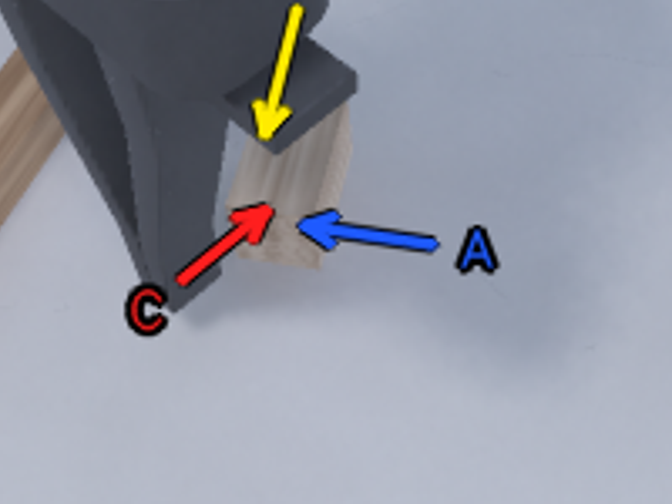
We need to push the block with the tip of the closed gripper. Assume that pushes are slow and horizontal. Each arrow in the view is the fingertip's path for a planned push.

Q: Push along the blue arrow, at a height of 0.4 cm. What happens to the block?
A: It slides, and turns clockwise by about 35° (seen from above).
